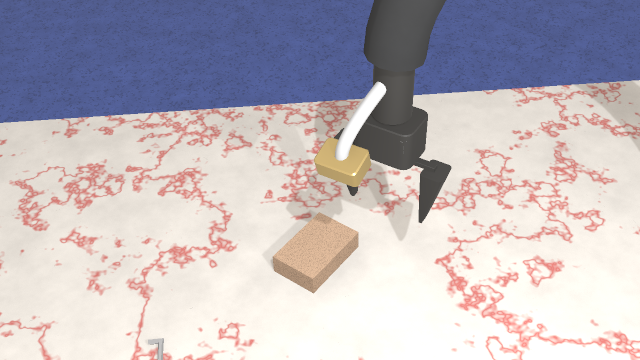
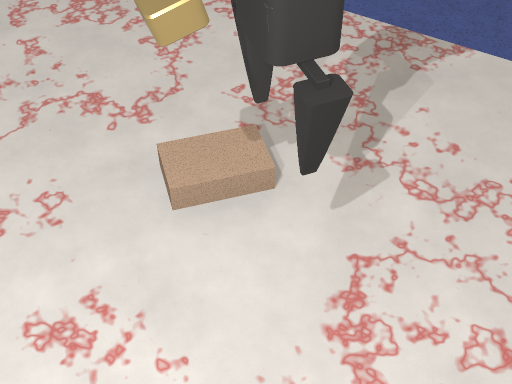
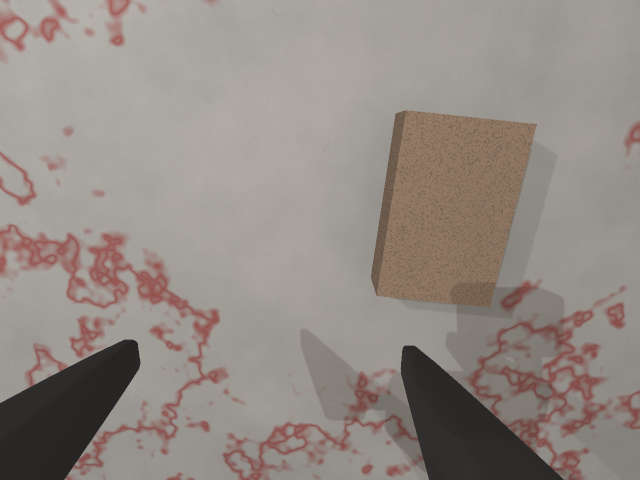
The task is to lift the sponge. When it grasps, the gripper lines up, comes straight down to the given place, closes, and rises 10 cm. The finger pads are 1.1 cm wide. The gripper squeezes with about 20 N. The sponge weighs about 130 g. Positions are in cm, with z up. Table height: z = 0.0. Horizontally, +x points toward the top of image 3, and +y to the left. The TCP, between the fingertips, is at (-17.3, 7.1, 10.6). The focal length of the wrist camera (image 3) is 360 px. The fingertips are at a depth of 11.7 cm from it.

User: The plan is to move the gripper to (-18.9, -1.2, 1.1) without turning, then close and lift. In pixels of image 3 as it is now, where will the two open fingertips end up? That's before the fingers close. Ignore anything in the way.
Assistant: (363, 285) and (509, 287)

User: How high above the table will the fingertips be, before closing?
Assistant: 1.1 cm

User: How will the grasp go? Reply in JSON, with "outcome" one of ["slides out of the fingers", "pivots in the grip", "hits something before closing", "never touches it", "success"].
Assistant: {"outcome": "success"}

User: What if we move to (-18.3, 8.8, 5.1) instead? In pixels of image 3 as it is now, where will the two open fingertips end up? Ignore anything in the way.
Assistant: (163, 305) and (341, 308)

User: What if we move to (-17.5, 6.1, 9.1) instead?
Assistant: (187, 335) and (420, 340)

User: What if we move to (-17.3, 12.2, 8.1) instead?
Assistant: (39, 315) and (256, 320)

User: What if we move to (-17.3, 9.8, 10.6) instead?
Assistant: (56, 352) and (316, 357)

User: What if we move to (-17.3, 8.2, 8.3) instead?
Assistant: (139, 319) and (360, 323)

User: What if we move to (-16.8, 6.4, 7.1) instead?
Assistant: (195, 294) and (401, 298)

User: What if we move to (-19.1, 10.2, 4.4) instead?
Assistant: (143, 312) and (312, 316)
